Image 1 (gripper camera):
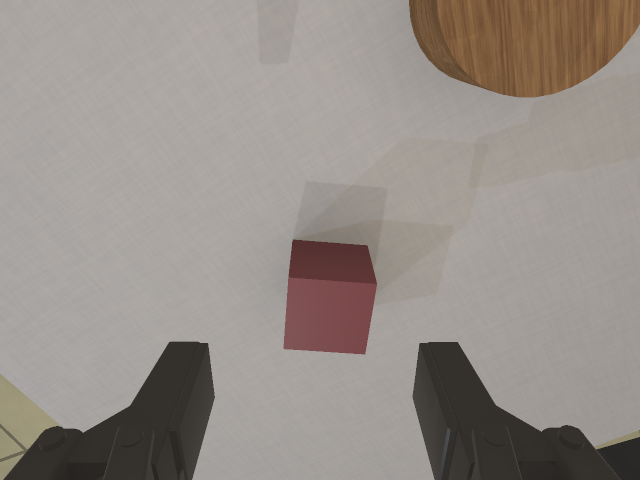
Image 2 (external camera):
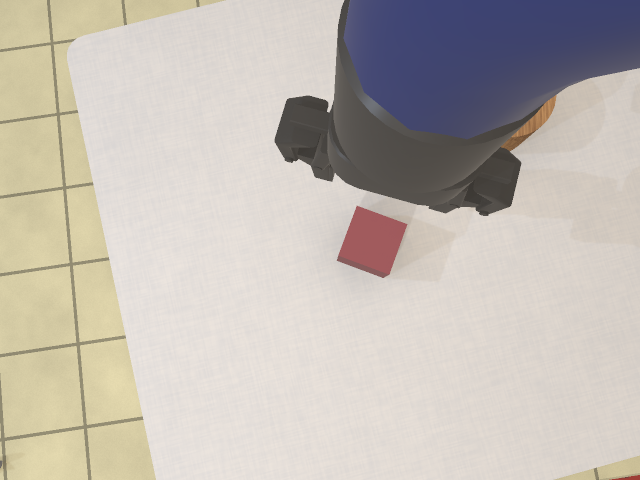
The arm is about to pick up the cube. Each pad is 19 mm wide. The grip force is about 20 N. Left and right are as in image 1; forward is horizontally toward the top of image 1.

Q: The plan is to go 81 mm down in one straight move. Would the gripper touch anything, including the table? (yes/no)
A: no
